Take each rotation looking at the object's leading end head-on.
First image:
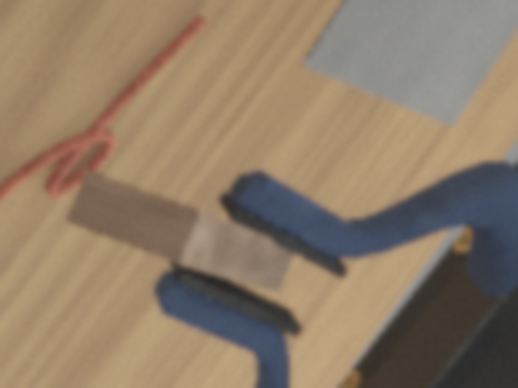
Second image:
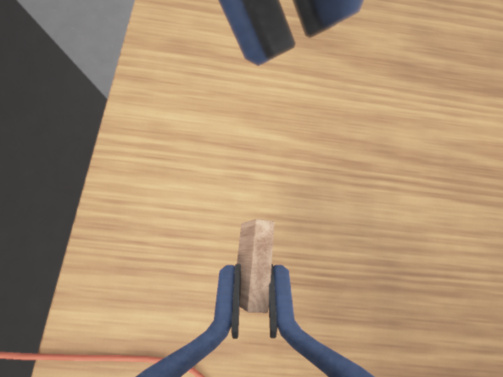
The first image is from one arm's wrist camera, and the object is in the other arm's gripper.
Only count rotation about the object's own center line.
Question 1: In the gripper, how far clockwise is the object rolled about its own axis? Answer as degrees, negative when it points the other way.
-21
